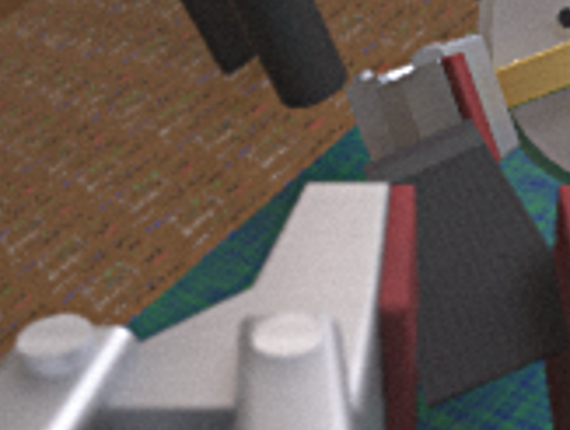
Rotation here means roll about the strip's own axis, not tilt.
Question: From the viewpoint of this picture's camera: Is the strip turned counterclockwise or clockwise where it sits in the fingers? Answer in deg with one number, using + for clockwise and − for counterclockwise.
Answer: -21
